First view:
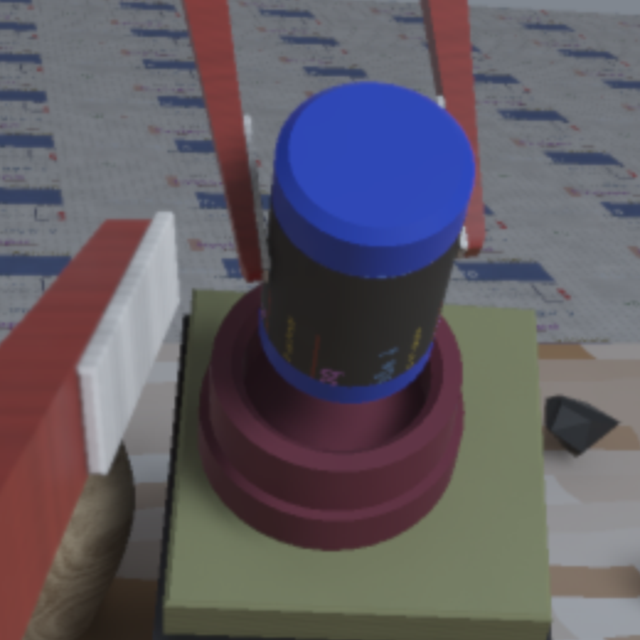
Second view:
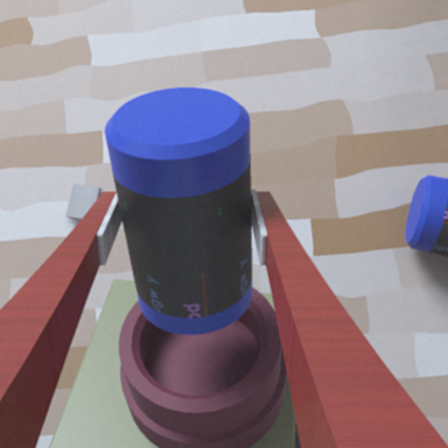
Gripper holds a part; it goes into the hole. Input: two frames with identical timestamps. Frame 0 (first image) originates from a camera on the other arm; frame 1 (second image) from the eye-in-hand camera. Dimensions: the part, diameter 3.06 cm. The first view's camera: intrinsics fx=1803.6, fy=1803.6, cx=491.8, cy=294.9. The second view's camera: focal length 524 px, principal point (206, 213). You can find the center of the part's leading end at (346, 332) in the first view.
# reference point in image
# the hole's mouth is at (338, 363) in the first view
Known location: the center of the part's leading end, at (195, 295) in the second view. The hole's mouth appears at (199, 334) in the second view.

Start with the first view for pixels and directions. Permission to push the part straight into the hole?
Not yet. Swing the part's rear end 6° further from the camera, pivoting on its leading end. Move the part 3 mm further from the camera. Then guide it straight in.
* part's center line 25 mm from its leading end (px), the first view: (359, 256)
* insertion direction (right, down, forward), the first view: [-0.14, 0.60, 0.78]
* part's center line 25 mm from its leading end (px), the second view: (188, 222)
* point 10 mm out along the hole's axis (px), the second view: (196, 313)
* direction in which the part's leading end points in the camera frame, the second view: [0.06, 0.80, 0.60]
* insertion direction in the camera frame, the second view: [0.07, 0.73, 0.68]
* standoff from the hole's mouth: 14 mm
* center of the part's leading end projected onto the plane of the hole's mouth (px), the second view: (199, 325)
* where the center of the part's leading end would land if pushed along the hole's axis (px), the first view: (340, 377)

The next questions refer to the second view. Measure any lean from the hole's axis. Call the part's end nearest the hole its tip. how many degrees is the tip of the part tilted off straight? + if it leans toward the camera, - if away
+6°

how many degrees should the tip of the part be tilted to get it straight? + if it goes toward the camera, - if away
-6°
